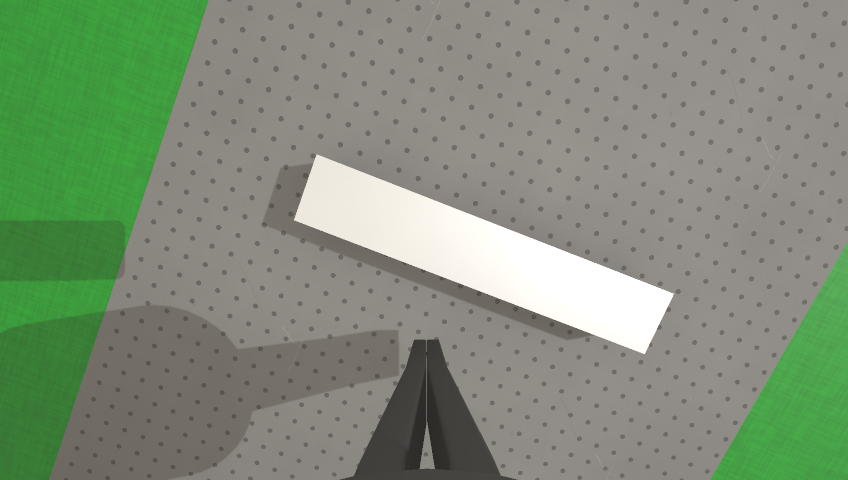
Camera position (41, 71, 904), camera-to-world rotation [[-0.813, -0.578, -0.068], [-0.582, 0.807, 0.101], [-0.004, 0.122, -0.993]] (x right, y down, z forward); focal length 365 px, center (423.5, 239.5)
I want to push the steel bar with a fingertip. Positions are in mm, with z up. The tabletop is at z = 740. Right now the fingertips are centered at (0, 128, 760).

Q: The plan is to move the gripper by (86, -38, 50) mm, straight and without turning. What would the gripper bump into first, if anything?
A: Nothing
